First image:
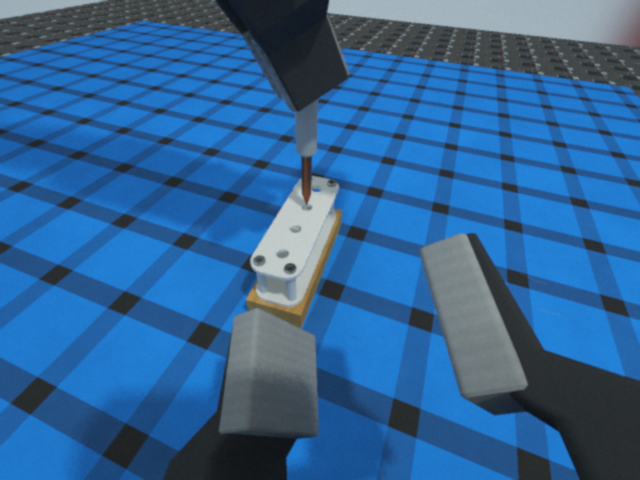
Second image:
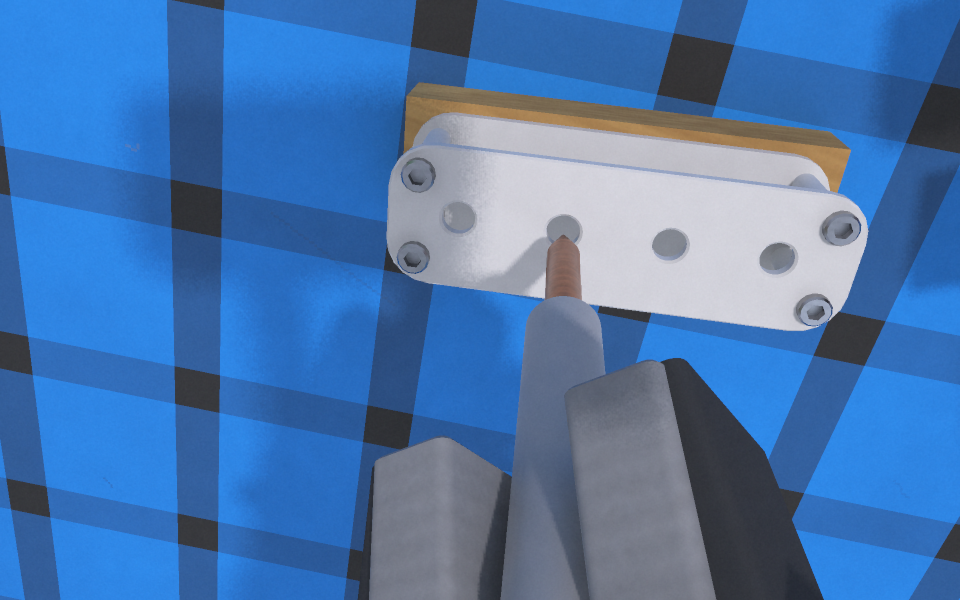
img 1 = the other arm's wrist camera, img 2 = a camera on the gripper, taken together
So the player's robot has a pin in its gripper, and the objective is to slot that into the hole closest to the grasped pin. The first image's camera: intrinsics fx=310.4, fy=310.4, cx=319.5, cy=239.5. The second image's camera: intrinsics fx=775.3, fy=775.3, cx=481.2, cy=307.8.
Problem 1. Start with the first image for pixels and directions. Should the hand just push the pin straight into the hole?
Yes. It's lined up and straight, so guide it straight in.
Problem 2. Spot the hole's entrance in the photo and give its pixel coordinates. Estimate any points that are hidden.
[306, 207]
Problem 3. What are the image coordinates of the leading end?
[306, 204]
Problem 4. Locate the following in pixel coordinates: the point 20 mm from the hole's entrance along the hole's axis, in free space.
[306, 178]
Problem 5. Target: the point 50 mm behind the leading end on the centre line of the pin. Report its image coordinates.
[306, 122]
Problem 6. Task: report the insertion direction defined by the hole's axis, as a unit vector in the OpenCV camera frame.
[-0.03, 0.70, 0.71]
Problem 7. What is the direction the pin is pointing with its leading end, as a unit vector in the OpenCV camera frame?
[-0.03, 0.70, 0.72]
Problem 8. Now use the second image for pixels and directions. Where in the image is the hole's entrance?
[563, 232]
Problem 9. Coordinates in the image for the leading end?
[563, 236]
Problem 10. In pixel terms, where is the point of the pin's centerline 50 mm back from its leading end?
[563, 387]
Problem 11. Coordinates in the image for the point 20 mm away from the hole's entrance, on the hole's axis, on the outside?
[561, 278]
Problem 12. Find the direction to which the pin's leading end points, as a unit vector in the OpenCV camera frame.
[0.09, -0.45, 0.89]
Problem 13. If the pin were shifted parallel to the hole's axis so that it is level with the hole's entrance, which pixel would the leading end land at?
[563, 233]
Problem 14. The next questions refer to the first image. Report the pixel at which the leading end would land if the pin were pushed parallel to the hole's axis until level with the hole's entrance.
[306, 207]
